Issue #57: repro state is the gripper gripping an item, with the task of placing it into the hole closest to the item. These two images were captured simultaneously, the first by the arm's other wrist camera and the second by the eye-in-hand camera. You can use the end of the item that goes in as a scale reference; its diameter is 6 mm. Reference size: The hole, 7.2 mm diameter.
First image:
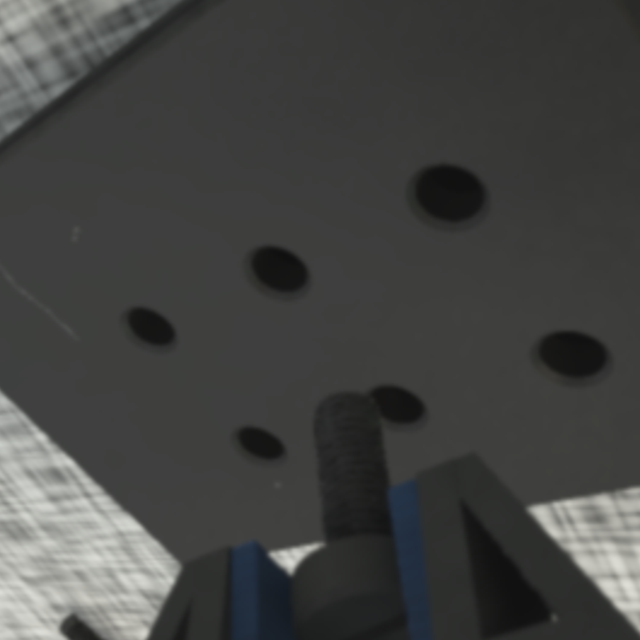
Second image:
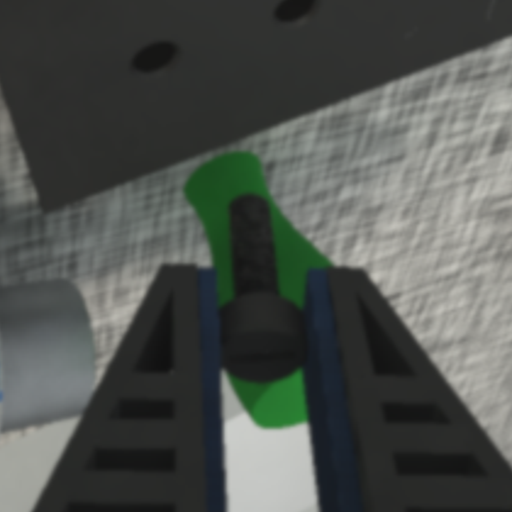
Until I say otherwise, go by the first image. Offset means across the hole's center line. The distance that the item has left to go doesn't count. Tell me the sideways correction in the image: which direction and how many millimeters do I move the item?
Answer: Right, 1.6 mm

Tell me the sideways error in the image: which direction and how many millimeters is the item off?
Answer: Left, 1.6 mm

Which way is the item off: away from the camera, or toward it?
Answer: away

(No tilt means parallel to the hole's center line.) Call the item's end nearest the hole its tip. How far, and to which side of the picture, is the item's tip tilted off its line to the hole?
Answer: 20° to the left

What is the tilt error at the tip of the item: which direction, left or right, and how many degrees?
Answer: Left, 20°

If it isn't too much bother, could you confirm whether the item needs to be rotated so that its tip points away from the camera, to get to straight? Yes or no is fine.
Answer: No

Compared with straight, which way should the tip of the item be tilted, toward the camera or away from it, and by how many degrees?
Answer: Toward the camera, 8°

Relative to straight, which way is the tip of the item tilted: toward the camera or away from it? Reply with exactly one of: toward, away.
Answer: away
